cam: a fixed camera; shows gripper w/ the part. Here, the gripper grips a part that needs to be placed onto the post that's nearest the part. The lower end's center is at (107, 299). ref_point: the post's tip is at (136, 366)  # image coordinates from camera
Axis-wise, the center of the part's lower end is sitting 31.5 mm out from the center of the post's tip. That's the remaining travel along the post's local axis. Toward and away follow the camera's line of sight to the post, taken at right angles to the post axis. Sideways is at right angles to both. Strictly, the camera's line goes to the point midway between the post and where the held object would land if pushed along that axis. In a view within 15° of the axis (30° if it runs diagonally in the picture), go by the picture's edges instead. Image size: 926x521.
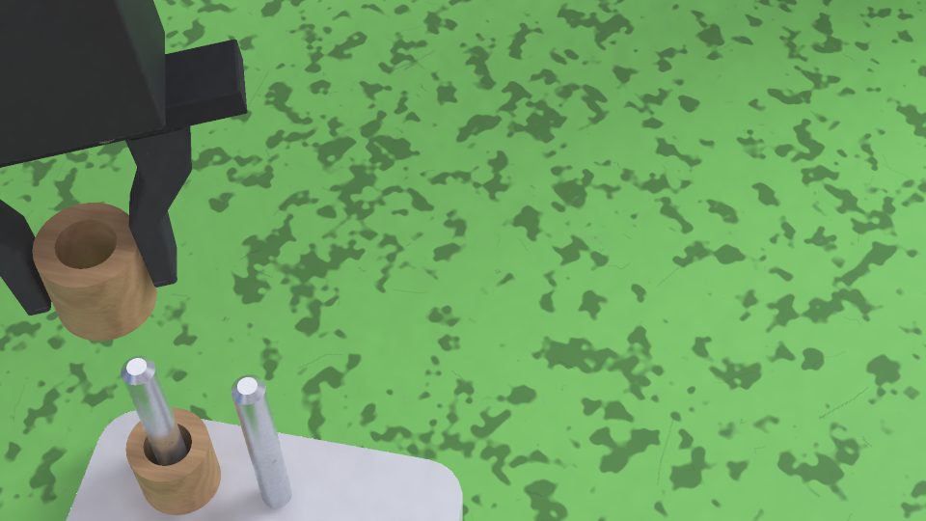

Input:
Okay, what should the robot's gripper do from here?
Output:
It's lined up and straight, so guide it straight on.
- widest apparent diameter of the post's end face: 21 px
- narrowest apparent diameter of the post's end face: 16 px
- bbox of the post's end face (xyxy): [126, 358, 146, 375]
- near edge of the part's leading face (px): (122, 337)
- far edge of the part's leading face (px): (92, 263)
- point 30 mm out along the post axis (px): (109, 299)
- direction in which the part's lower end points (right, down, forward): [0.00, 0.58, 0.81]
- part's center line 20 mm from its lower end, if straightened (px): (86, 248)
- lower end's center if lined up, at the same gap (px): (108, 296)
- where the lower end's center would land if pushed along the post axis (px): (135, 370)
